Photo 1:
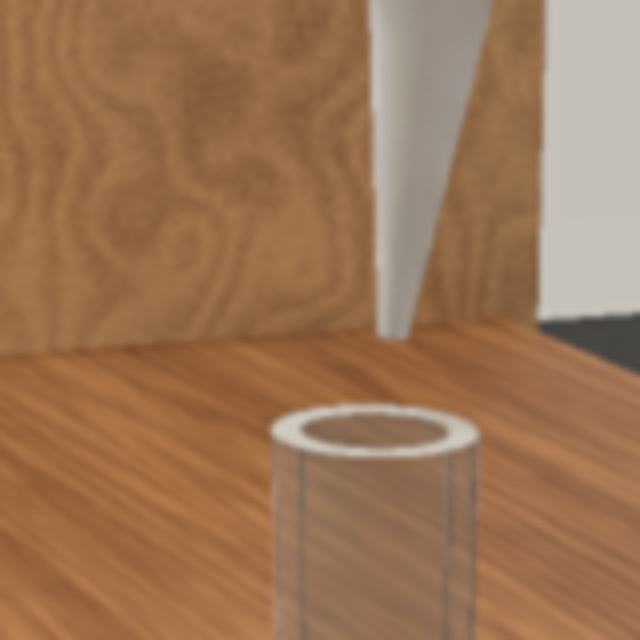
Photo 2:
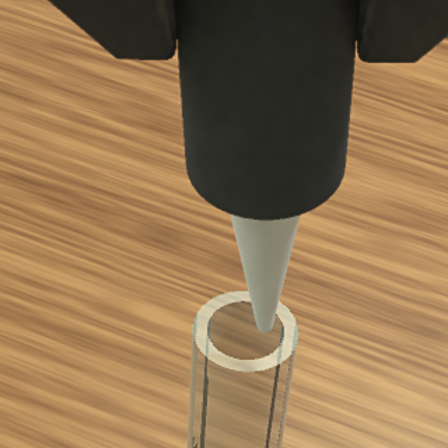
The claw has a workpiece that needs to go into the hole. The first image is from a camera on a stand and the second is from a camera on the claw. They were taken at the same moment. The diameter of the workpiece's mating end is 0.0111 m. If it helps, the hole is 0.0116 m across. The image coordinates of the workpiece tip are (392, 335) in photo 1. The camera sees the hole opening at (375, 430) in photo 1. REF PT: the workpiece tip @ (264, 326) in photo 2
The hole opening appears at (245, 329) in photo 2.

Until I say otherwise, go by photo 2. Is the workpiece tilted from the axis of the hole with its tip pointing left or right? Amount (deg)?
Right, 4°
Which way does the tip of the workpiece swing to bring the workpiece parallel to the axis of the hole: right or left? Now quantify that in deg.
Left, 4°
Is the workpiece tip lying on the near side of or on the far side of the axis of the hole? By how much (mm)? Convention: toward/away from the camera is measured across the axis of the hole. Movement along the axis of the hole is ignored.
Near side, 4 mm
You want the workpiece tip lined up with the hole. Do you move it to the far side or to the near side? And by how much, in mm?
Far side, 4 mm
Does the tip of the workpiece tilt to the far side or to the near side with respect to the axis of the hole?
Far side
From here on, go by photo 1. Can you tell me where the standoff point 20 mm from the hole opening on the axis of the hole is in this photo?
(375, 164)
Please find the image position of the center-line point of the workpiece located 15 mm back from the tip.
(415, 138)
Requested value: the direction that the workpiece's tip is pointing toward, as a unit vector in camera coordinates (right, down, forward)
[-0.15, 0.91, 0.40]
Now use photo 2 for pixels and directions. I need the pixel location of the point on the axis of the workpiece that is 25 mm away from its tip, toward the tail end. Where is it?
(265, 208)
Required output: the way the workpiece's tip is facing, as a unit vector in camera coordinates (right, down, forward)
[-0.03, 0.64, 0.77]
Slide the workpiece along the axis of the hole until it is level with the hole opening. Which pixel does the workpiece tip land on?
(261, 354)
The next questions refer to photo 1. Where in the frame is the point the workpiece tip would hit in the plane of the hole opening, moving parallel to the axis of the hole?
(392, 415)
